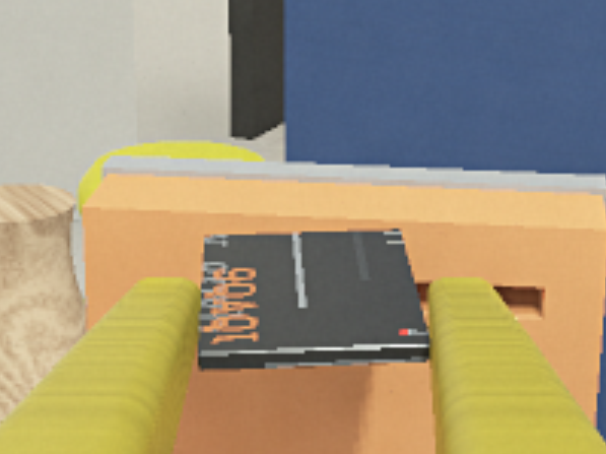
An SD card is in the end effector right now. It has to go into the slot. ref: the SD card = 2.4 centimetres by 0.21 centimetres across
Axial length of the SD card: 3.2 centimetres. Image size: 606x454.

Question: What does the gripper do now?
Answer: Swing the SD card's rear end 9° to the left, pivoting on its leading end. Shift the SD card 18 mm to the right and 6 mm away from the viewer. Then guide it straight in.
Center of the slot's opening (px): (440, 298)
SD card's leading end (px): (302, 239)
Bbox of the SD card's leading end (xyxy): [204, 228, 400, 250]
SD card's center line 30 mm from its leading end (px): (314, 349)
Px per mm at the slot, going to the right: 7.9
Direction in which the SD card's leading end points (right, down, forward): [-0.09, -0.37, 0.93]
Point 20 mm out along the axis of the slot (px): (436, 364)
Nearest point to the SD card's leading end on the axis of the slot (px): (439, 314)
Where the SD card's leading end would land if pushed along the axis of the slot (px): (307, 225)
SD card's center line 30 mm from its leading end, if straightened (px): (270, 337)
